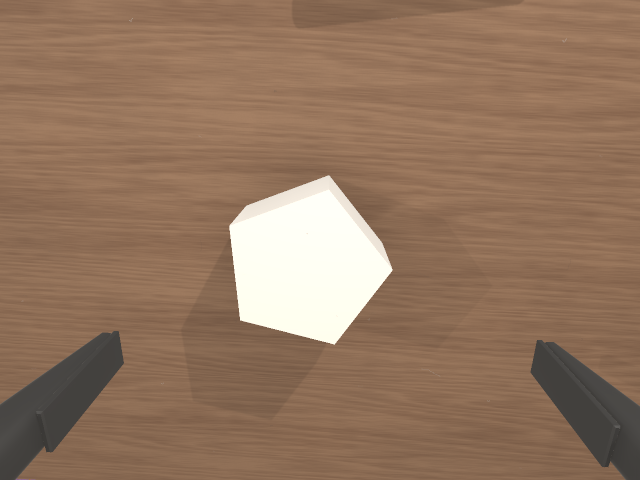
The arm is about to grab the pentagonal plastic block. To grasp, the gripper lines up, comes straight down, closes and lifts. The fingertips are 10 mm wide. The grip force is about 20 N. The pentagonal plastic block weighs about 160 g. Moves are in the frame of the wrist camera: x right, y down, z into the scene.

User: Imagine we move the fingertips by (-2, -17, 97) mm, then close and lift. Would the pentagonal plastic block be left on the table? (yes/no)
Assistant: no

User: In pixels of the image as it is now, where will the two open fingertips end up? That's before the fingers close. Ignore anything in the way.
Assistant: (213, 259) and (424, 263)
